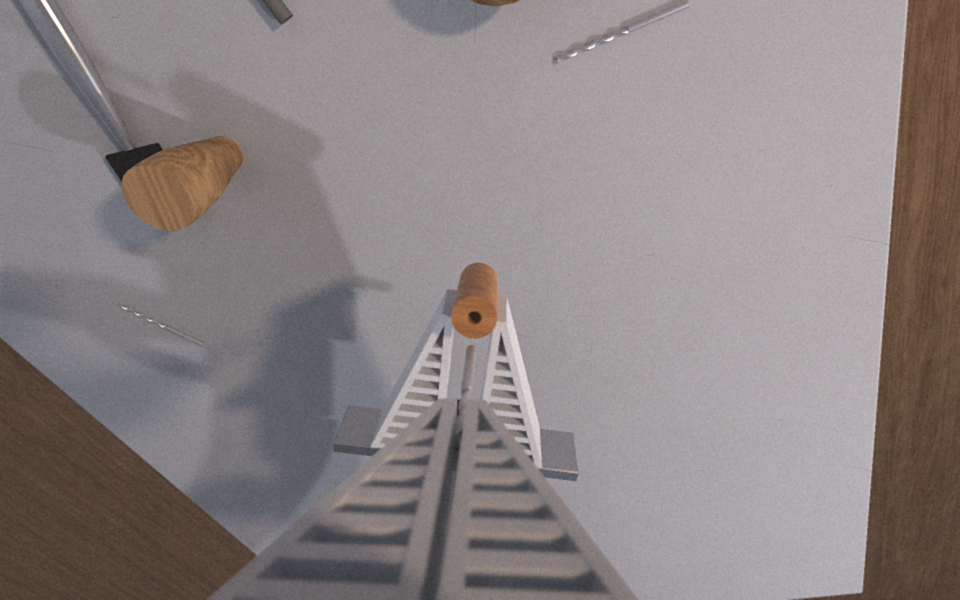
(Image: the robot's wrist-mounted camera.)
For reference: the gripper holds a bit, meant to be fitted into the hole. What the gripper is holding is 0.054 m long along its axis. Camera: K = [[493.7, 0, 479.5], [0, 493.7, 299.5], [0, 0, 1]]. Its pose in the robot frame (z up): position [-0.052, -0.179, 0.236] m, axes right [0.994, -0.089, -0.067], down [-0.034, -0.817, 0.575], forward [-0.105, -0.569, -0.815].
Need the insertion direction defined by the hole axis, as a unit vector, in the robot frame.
[-0.05, -0.24, -0.97]
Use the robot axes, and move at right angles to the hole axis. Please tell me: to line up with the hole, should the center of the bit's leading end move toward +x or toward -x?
+x
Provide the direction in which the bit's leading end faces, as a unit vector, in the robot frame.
[-0.05, -0.24, -0.97]
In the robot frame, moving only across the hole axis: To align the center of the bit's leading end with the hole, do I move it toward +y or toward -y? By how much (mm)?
+y, 6.0 mm
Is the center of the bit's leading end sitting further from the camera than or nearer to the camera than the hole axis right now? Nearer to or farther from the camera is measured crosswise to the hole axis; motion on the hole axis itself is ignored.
Further
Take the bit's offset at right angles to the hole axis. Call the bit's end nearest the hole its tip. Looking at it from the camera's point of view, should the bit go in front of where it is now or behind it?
front
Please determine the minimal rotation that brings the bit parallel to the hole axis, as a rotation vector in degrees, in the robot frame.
[0, 0, 0]
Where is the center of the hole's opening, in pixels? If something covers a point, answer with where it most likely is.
[474, 318]
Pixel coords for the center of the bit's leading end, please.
[471, 348]
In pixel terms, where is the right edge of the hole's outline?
[481, 318]
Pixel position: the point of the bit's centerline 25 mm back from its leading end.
[466, 392]
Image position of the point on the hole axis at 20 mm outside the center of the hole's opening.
[470, 346]
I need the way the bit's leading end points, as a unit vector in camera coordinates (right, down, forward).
[0.04, -0.36, 0.93]
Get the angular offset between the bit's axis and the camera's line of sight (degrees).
27 degrees
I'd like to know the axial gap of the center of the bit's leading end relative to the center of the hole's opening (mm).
9.5 mm
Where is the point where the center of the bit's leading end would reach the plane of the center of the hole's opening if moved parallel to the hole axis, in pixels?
[472, 335]
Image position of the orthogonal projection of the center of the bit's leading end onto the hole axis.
[472, 330]
